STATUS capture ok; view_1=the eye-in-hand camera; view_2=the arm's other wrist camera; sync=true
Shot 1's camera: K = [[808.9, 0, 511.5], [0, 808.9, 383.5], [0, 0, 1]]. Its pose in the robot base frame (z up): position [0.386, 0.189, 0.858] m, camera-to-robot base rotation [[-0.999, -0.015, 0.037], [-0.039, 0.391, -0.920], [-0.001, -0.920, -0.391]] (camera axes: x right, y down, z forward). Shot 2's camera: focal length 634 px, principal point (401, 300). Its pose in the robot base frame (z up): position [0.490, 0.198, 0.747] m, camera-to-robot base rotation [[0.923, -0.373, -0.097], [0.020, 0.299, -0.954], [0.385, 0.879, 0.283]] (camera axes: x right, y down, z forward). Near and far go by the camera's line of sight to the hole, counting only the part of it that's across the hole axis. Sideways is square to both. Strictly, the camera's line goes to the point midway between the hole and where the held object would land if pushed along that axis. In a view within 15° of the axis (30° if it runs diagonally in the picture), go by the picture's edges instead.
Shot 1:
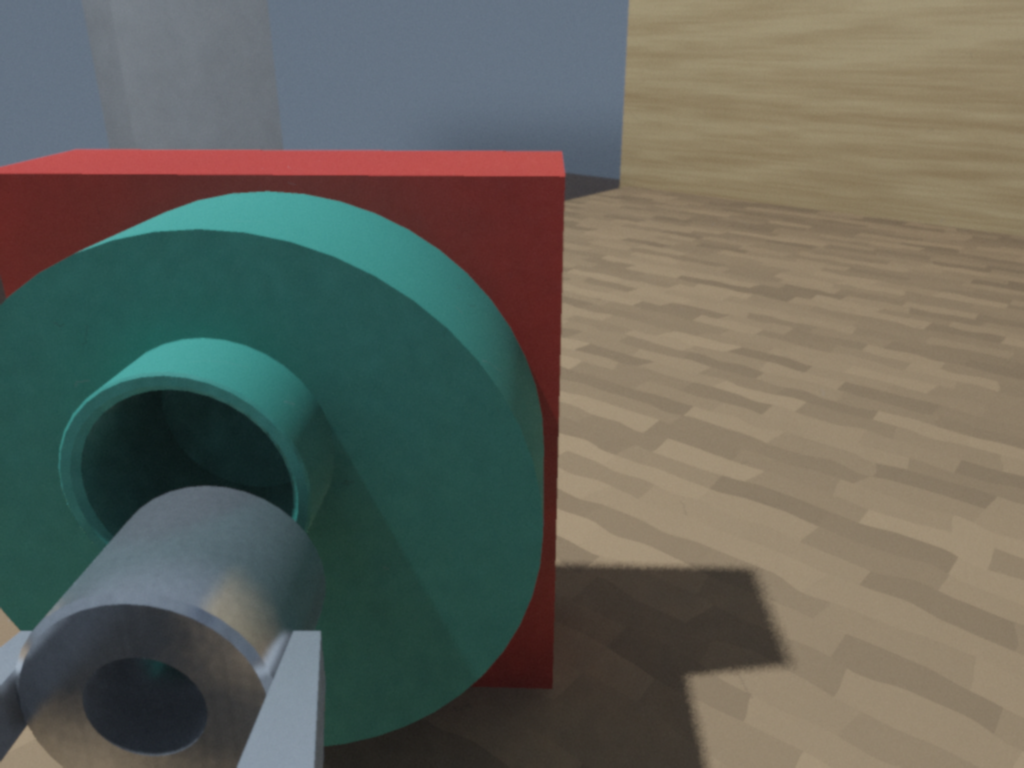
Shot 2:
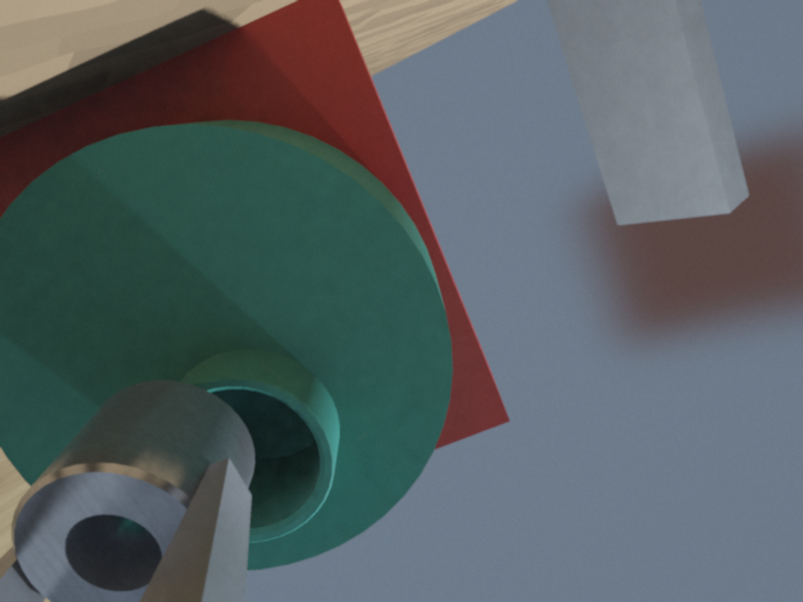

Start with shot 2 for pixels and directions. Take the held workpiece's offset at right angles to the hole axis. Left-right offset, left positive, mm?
12.0 mm
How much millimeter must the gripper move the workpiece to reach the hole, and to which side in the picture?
12.0 mm to the right
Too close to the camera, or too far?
Too close.
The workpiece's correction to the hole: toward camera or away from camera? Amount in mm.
Away from camera, 1.3 mm.
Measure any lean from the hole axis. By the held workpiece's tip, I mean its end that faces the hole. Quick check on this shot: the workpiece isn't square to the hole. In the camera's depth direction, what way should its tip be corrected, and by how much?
Away from the camera, 3°
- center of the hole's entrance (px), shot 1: (184, 490)
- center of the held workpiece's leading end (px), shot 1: (220, 579)
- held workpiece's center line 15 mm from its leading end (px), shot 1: (179, 649)
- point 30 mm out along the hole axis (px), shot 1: (73, 629)
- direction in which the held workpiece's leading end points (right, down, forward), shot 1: [0.00, -0.35, 0.94]
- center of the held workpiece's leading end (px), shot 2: (172, 453)
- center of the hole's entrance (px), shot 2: (239, 464)
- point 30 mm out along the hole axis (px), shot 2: (194, 573)
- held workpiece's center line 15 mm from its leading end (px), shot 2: (140, 507)
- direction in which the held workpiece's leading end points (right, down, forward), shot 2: [0.00, -0.35, 0.94]
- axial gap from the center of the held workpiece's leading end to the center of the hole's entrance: 7.2 mm
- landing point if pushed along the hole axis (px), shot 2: (184, 433)
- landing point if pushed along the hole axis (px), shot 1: (238, 550)
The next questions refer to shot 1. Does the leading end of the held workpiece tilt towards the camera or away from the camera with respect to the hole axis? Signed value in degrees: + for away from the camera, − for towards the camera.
3
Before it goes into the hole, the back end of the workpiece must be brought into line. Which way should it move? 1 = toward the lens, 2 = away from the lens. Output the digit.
2
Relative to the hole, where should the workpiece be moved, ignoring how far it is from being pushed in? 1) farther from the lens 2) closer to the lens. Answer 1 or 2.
2
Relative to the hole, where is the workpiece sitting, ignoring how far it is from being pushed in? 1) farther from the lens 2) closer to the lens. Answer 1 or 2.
1
